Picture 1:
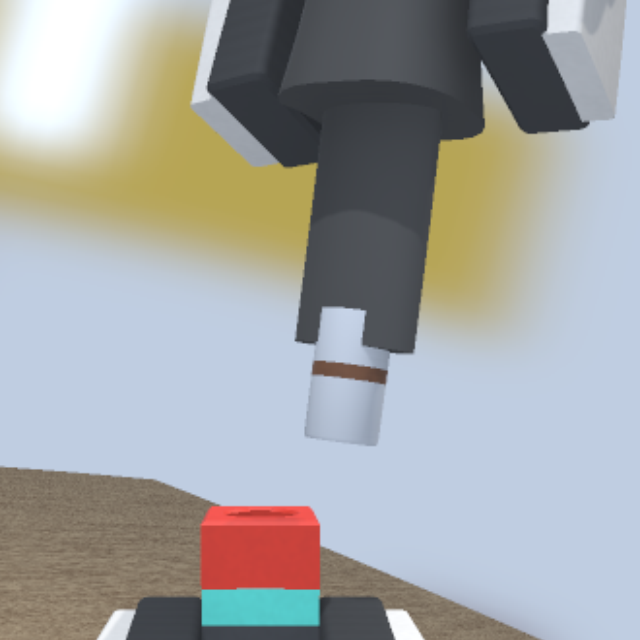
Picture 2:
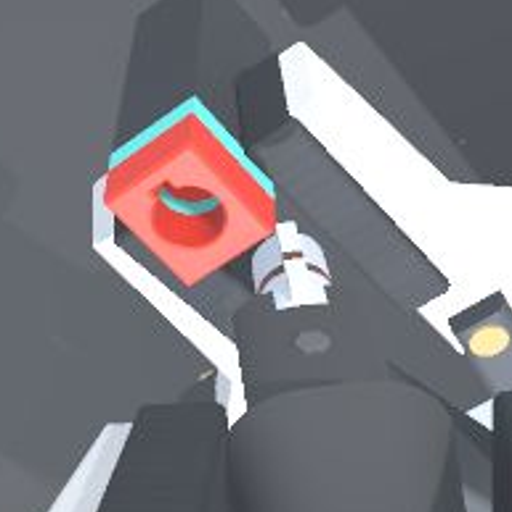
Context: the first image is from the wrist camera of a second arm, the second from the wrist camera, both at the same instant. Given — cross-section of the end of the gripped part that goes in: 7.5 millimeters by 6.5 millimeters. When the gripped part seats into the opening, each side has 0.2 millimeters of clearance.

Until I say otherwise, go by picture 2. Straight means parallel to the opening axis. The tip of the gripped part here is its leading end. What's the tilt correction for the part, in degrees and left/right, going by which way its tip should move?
5° right
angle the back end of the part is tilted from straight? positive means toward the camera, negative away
+4°
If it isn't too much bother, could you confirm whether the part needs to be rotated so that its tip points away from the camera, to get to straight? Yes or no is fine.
No
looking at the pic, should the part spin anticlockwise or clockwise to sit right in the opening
anticlockwise
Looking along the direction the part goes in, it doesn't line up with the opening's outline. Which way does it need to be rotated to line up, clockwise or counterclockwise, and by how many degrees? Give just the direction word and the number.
counterclockwise 33
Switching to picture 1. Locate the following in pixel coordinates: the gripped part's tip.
(340, 441)
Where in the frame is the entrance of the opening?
(260, 512)
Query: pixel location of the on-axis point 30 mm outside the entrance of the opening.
(260, 194)
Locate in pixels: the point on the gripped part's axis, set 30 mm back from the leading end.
(382, 111)
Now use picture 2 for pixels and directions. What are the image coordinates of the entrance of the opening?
(189, 218)
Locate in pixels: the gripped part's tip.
(287, 262)
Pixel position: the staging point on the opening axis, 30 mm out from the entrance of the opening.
(175, 435)
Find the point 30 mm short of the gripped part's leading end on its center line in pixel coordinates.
(339, 477)
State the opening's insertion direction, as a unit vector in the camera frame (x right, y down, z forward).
[-0.07, -0.70, 0.71]
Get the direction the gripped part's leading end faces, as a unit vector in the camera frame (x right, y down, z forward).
[-0.17, -0.65, 0.75]
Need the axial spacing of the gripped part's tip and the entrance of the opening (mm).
7.0 mm
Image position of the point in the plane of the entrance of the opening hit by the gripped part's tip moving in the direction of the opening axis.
(286, 220)
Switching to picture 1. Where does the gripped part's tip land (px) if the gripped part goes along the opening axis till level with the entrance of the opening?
(339, 520)
